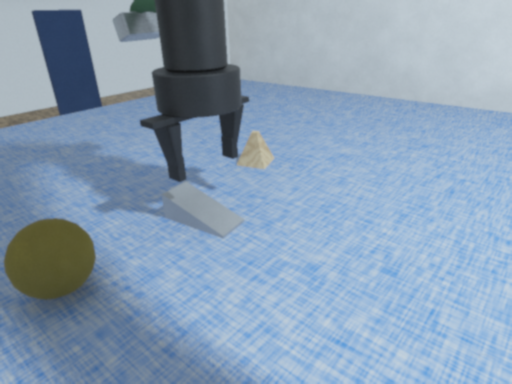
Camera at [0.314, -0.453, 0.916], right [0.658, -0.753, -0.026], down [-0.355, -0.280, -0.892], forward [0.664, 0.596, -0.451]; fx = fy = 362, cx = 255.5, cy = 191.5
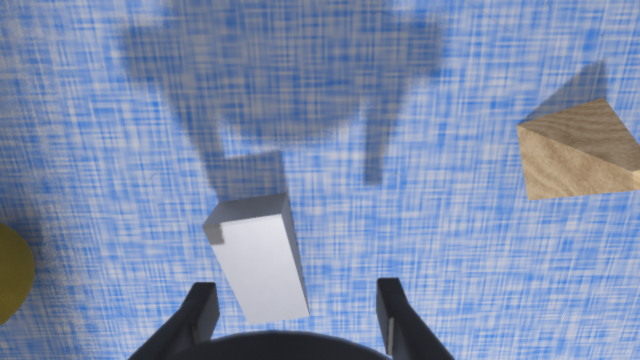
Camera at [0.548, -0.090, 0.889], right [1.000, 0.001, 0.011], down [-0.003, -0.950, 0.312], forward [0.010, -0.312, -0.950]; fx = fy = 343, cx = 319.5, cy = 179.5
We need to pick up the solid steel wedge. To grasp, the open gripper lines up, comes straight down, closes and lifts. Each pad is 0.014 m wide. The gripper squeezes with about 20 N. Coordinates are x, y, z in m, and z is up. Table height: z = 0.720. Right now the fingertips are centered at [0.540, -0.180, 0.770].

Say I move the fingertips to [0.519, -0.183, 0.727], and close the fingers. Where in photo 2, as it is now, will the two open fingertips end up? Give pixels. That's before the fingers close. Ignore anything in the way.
[200, 252] and [322, 249]

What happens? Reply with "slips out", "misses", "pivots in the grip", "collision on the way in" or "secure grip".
secure grip

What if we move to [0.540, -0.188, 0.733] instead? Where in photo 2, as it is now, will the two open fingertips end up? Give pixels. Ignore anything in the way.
[239, 266] and [363, 263]

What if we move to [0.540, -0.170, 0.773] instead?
[214, 281] and [378, 277]

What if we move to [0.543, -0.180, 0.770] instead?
[225, 299] and [382, 295]

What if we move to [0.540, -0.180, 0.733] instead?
[237, 253] and [364, 249]

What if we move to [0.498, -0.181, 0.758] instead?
[129, 284] and [275, 281]

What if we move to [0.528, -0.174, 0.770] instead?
[186, 287] and [346, 283]
